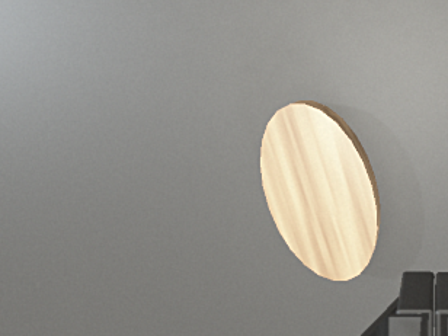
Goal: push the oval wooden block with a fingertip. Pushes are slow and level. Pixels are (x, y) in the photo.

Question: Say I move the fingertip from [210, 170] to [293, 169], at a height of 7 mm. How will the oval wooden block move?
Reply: It slides, and turns clockwise by about 10° (seen from above).

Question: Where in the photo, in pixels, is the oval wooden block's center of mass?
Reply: [323, 192]
